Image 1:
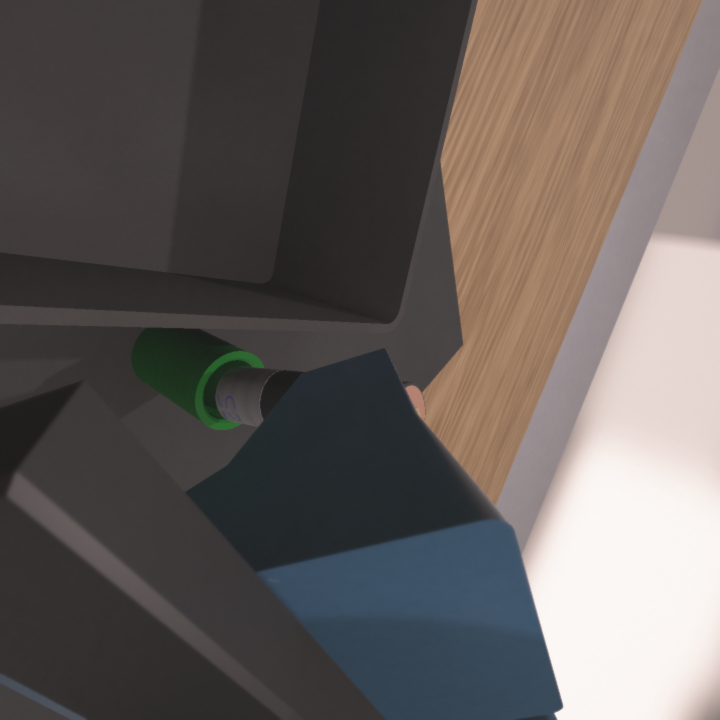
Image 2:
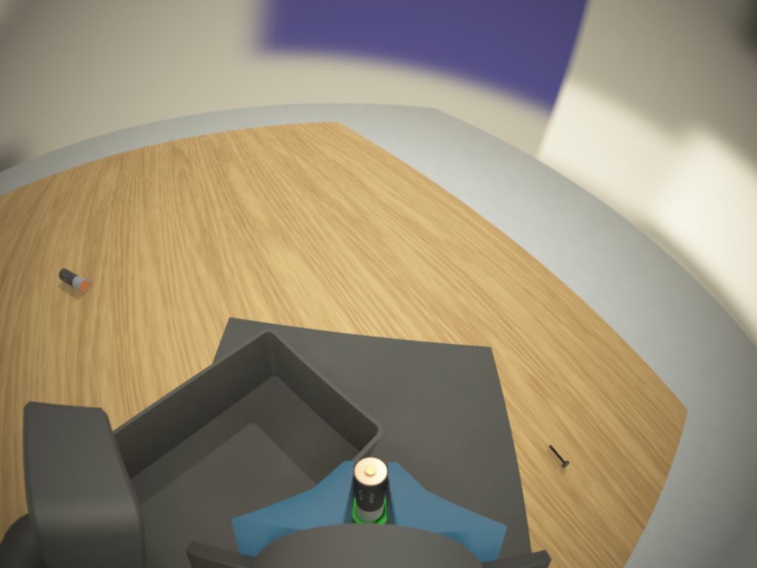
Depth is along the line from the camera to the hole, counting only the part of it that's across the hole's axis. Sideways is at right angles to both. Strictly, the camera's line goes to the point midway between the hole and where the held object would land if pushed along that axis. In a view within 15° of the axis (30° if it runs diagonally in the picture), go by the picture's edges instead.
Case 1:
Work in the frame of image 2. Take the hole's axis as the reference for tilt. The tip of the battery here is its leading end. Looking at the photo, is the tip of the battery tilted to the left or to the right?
To the right.
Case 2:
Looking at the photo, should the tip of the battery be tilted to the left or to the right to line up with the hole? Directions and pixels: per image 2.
To the left.
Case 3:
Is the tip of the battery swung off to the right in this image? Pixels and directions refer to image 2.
Yes.
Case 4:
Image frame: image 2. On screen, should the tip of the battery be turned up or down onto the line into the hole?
up
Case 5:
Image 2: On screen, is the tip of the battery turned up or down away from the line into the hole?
down
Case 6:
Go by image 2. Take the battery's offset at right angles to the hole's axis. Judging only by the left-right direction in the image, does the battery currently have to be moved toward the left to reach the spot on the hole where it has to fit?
No
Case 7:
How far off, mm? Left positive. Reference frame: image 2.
1.0 mm
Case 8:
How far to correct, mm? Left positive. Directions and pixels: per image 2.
-1.0 mm
